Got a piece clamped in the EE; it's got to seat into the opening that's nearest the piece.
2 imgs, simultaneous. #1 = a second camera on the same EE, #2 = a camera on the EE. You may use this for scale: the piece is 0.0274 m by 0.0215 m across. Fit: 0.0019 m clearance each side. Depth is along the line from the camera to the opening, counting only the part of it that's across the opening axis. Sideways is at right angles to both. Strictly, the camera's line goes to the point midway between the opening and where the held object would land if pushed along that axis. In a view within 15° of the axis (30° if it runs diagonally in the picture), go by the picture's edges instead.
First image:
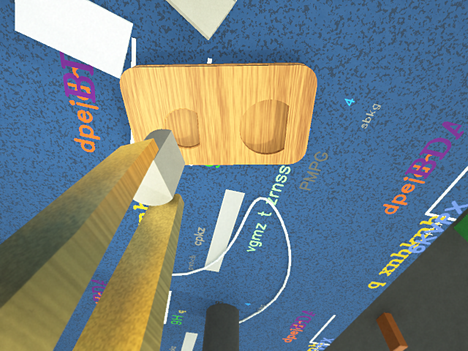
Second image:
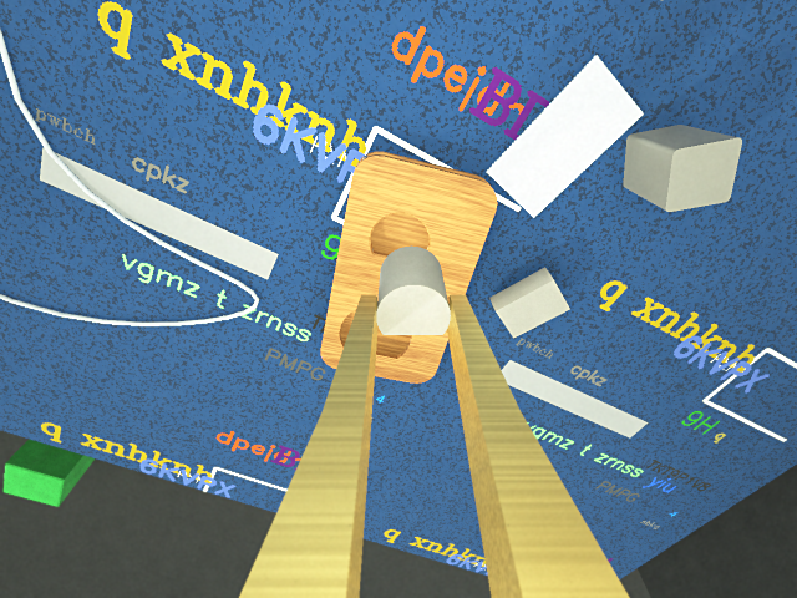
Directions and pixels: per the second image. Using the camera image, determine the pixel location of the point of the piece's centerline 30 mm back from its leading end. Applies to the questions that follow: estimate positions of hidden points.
[413, 310]

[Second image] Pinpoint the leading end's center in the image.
[410, 275]

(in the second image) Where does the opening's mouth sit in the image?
[400, 242]

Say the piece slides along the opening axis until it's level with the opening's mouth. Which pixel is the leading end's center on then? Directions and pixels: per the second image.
[408, 239]

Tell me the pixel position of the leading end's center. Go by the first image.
[166, 150]

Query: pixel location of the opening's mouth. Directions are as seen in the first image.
[185, 129]

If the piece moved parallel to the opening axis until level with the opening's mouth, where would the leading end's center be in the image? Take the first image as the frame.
[180, 124]

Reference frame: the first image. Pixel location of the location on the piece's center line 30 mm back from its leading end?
[151, 178]

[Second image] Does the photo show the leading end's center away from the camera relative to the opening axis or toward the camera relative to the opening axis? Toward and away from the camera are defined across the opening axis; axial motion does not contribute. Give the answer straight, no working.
Toward

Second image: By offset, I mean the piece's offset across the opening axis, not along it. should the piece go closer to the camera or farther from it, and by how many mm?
farther from the camera, 2 mm

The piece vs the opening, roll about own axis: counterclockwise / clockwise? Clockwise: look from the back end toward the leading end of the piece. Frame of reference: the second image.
Counterclockwise

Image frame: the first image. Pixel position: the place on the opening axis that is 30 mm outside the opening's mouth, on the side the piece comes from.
[176, 147]
